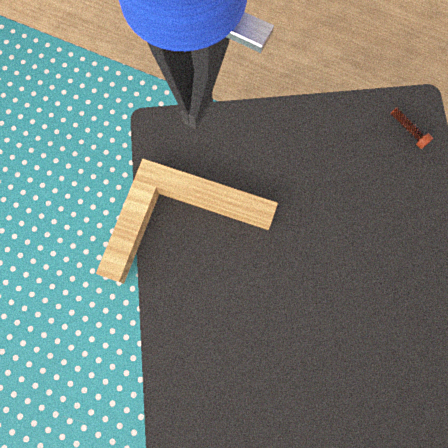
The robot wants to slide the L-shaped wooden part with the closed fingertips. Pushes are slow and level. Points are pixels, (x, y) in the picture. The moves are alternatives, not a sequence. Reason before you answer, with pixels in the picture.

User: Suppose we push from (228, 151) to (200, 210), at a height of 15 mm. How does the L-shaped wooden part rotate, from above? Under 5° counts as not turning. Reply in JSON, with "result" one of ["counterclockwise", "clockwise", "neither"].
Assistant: Center of mass: (174, 209)
Looking along the push, its line passes 24 mm left of the center of mass.
Pushing on the left turns it clockwise.
Answer: {"result": "clockwise"}

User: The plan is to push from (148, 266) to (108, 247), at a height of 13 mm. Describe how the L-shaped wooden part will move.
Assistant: Center of mass: (174, 209)
Looking along the push, its line passes 61 mm left of the center of mass.
Pushing on the left turns it clockwise.
Answer: It slides, and turns clockwise by about 20° (seen from above).

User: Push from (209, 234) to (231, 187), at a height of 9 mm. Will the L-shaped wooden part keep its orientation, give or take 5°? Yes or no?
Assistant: Center of mass: (174, 209)
Looking along the push, its line passes 41 mm right of the center of mass.
Pushing on the right turns it counterclockwise.
Answer: No

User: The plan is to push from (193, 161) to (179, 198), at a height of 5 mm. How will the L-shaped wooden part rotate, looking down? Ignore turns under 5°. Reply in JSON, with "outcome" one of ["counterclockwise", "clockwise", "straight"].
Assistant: Center of mass: (174, 209)
Looking along the push, its line passes 1 mm right of the center of mass.
That leaves almost no lever to turn it.
Answer: {"outcome": "straight"}

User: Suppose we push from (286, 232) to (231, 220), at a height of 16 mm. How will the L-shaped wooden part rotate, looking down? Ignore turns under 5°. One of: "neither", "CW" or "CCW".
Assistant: Center of mass: (174, 209)
The line of the push goes through the center of mass.
That leaves almost no lever to turn it.
Answer: neither
